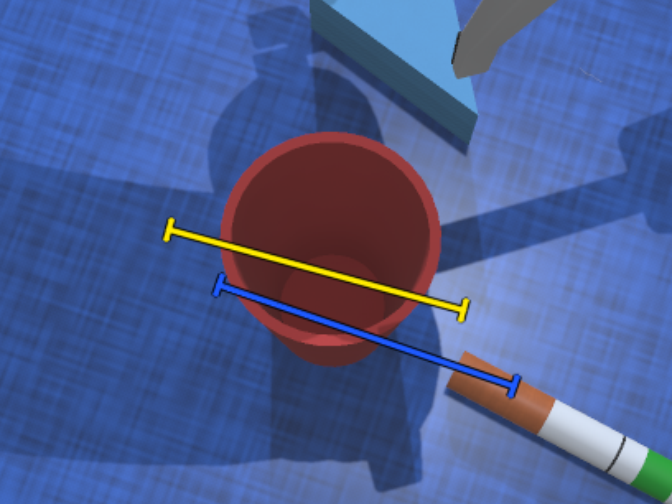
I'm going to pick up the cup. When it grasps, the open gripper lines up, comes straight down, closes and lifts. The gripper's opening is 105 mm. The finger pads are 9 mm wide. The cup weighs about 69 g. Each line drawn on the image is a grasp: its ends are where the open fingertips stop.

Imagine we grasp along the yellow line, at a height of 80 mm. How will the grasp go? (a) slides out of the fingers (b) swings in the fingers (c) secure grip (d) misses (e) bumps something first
c
